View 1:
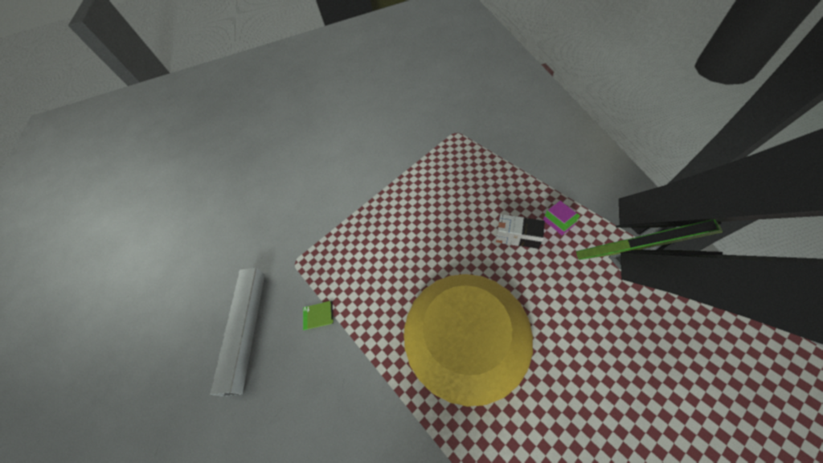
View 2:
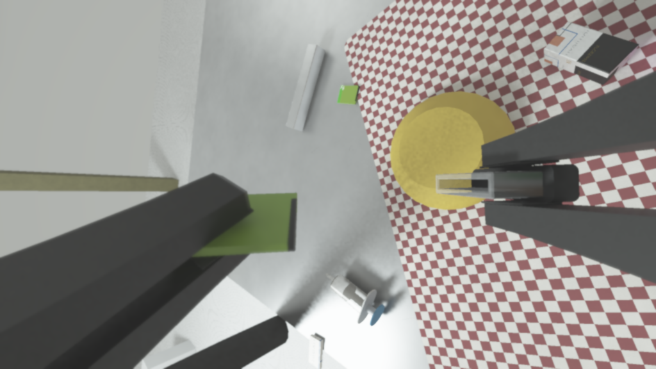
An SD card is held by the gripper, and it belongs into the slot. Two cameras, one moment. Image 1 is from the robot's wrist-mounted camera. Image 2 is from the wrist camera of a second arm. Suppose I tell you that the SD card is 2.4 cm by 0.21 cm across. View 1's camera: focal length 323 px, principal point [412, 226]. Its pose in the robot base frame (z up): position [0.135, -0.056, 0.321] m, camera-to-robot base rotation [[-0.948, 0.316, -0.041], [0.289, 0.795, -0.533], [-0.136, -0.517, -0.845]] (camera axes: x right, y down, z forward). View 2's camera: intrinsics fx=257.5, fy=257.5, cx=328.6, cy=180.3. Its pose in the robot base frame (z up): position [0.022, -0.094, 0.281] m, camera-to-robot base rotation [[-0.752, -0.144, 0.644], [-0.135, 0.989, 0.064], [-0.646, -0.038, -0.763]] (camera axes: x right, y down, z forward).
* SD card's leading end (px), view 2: [296, 217]
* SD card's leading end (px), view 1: [662, 240]
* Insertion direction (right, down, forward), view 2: [1.00, -0.03, 0.09]
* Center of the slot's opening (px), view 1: [644, 242]
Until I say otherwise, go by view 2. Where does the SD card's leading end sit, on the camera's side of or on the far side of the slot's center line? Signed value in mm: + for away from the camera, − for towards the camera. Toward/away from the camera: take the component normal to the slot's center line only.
-9.2
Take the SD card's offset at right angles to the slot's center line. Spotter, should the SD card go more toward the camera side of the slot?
No
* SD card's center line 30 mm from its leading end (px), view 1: [640, 241]
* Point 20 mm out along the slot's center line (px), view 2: [395, 186]
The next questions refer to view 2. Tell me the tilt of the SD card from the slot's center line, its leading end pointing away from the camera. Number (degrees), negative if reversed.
0.0
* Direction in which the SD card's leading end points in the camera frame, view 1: [0.70, 0.02, 0.71]
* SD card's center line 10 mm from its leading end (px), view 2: [256, 218]
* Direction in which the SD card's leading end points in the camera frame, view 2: [1.00, -0.03, 0.09]
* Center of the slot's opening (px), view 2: [458, 184]
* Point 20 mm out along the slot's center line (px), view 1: [634, 242]
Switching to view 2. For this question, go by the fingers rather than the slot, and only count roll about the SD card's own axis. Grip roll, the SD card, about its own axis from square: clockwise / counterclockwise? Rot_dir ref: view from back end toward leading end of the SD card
Counterclockwise
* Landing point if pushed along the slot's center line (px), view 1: [682, 240]
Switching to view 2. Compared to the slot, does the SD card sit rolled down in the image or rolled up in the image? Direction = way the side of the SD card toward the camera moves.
Down
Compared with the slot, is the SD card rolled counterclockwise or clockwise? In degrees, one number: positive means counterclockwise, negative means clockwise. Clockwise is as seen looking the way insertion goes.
-23.5
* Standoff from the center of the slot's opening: 49.5 mm
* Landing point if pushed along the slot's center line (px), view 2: [480, 209]
